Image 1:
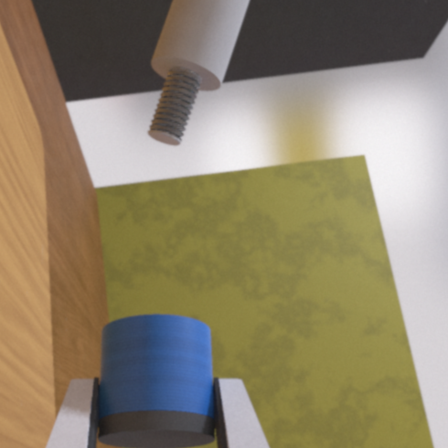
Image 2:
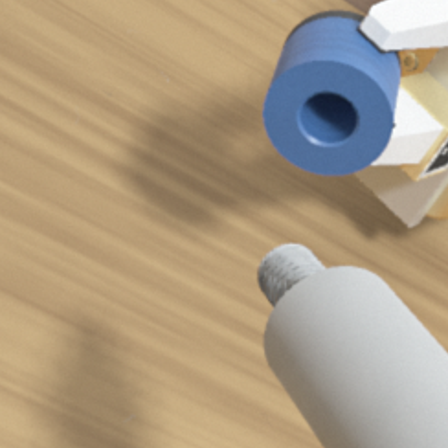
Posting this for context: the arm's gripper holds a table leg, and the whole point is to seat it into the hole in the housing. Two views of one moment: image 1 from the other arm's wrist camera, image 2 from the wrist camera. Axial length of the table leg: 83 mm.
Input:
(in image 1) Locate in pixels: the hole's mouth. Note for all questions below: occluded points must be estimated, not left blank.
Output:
(155, 332)

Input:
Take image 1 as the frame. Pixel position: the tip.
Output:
(163, 139)

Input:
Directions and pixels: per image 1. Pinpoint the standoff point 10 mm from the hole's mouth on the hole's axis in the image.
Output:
(155, 292)

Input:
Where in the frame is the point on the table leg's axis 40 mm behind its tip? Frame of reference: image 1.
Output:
(209, 5)

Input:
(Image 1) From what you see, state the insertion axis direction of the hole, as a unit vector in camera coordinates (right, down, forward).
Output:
[0.00, 0.90, -0.44]

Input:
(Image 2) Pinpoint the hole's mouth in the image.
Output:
(328, 119)

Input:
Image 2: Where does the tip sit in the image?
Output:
(286, 270)

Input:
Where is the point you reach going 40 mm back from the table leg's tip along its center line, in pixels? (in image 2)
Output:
(390, 405)

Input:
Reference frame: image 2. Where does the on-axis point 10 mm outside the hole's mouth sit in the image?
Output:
(322, 144)

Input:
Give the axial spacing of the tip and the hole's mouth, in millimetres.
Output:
55.9 mm

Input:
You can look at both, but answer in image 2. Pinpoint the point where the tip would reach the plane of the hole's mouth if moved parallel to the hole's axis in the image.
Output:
(327, 106)

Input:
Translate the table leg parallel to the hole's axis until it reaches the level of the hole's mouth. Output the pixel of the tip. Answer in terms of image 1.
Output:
(166, 334)

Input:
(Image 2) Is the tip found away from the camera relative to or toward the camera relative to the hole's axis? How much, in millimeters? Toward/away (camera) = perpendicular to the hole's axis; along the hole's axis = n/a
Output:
Toward, 2.8 mm

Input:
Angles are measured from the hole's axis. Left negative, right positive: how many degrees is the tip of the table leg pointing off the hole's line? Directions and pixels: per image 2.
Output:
-25°

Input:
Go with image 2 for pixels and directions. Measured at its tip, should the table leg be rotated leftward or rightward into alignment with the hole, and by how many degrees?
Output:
Rightward, 25°

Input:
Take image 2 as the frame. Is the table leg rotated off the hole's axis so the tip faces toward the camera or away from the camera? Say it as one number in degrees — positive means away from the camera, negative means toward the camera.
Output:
13

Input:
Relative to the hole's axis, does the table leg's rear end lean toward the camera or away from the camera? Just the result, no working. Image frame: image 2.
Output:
Toward
